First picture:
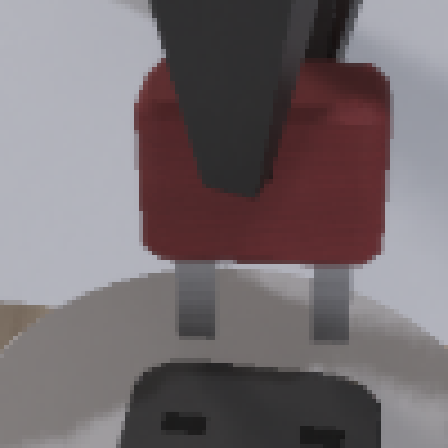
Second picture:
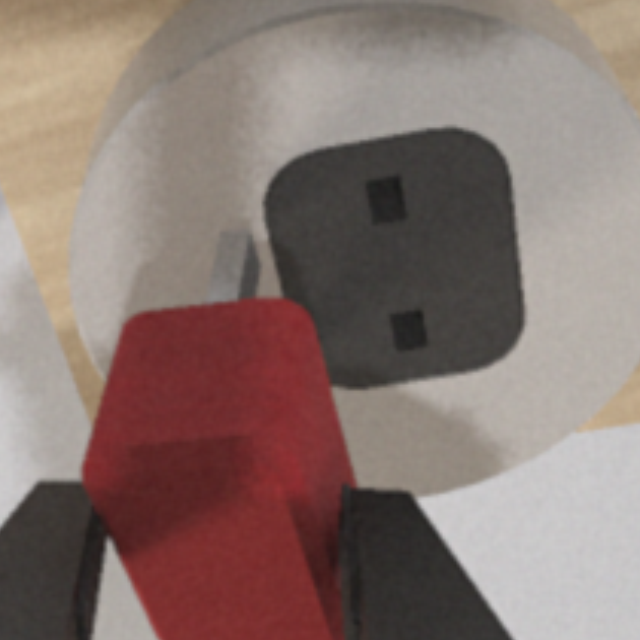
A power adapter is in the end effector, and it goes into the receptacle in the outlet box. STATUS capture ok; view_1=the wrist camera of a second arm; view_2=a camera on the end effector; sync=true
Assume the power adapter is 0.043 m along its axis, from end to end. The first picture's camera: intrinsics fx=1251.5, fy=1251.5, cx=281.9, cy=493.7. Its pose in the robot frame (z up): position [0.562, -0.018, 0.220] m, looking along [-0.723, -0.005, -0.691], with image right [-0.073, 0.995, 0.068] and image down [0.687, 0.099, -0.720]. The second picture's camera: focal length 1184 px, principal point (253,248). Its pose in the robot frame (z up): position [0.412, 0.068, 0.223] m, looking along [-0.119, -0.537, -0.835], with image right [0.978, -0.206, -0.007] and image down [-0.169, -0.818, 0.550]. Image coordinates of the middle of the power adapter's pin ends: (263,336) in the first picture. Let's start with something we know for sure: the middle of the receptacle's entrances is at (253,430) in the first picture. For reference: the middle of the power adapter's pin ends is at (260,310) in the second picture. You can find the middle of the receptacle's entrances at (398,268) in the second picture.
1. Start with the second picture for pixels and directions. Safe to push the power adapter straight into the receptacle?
No. Swing the power adapter's tail end 6 deg to the right and 4 deg toward the viewer, pivoting on its tip. Move the power adapter 19 mm to the right and 2 mm toward the viewer. Then slide it straight in.
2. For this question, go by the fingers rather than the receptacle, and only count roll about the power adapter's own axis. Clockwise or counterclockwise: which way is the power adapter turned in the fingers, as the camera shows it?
counterclockwise
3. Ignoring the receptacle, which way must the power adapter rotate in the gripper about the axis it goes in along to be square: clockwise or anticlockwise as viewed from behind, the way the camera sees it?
clockwise
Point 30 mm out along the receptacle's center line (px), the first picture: (263,271)
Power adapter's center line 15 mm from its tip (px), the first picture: (264,255)
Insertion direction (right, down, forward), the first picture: [-0.07, 0.72, 0.69]
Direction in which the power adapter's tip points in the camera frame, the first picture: [-0.02, 0.80, 0.60]
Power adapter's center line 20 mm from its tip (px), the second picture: (244,417)
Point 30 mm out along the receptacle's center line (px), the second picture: (423,414)
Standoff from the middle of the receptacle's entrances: 4 mm
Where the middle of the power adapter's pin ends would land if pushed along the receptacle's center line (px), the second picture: (260,292)
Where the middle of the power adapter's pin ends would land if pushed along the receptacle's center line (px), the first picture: (262,356)
